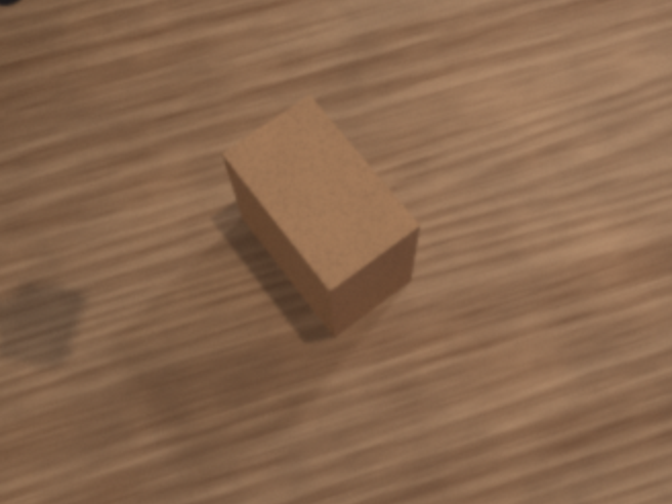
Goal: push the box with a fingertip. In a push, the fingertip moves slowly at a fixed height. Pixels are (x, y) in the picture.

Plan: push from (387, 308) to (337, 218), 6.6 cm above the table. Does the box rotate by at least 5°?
No.
